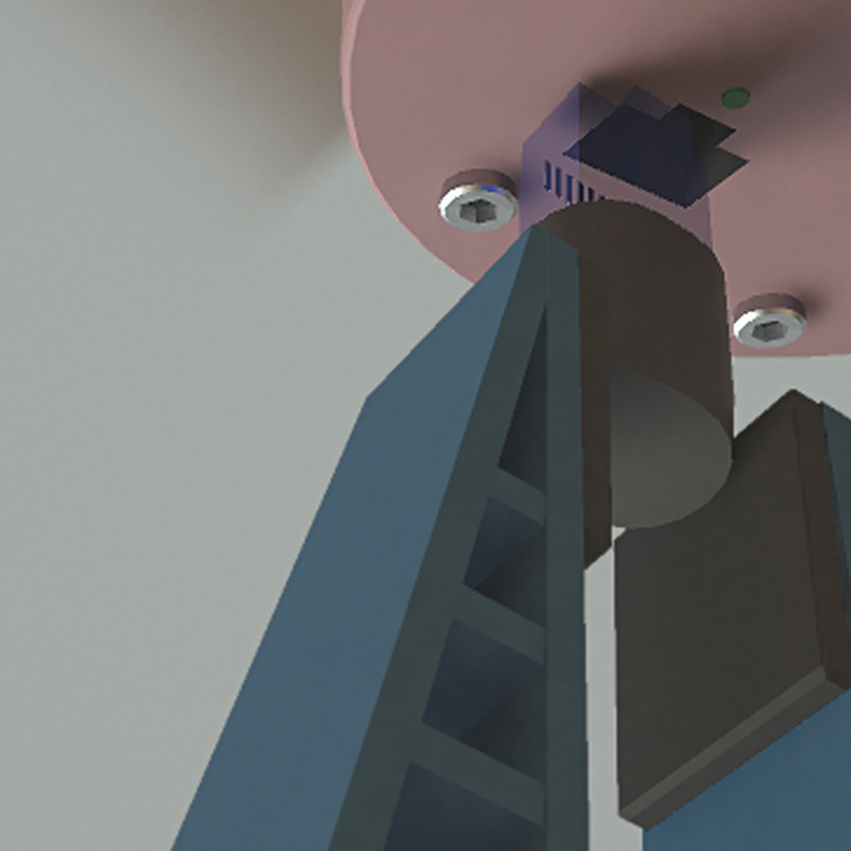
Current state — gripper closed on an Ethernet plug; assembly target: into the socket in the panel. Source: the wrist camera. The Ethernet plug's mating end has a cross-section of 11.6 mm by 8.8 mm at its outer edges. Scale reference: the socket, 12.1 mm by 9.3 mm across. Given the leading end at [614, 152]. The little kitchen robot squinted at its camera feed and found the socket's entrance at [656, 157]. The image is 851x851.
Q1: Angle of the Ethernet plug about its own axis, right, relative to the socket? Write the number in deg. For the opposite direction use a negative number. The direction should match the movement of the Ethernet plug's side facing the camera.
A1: 0
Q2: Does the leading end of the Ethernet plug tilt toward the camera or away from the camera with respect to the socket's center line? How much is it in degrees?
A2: 18° away
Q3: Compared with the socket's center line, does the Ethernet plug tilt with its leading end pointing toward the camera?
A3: no
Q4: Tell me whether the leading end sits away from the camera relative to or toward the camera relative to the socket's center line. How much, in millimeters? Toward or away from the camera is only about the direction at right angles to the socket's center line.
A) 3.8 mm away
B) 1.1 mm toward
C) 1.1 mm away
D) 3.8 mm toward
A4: D
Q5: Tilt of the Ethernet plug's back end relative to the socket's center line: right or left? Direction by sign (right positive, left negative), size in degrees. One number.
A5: -1
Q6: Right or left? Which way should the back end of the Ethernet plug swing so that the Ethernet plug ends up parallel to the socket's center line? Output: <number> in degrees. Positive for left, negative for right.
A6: -1
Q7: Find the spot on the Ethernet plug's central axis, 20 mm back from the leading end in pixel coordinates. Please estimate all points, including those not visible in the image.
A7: [617, 326]
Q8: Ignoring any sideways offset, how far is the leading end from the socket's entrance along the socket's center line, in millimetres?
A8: 2.0 mm
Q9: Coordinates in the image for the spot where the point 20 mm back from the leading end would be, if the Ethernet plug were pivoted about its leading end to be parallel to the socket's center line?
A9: [630, 387]
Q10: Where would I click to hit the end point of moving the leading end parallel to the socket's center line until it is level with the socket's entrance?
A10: [612, 129]
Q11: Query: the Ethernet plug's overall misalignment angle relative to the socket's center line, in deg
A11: 18
